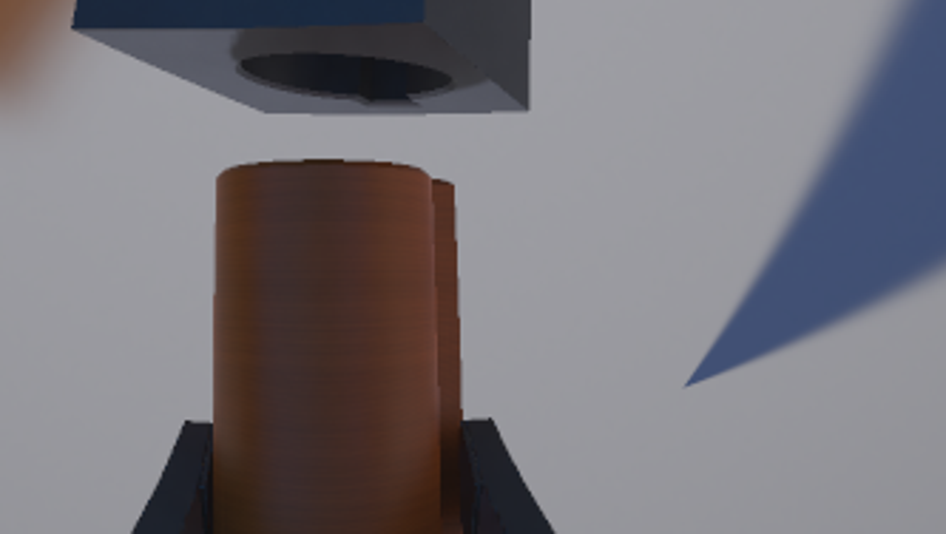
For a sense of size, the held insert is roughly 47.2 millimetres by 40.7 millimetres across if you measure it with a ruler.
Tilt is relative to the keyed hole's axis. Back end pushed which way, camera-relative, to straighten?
Away from the camera.
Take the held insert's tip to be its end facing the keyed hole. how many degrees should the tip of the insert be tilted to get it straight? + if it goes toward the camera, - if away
+3°
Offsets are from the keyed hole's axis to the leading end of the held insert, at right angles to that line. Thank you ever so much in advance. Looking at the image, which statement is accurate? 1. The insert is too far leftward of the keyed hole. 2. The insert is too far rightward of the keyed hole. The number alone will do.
1
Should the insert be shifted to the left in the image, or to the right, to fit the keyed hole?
It should be shifted to the right.
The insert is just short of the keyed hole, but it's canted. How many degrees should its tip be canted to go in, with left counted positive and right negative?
-5°
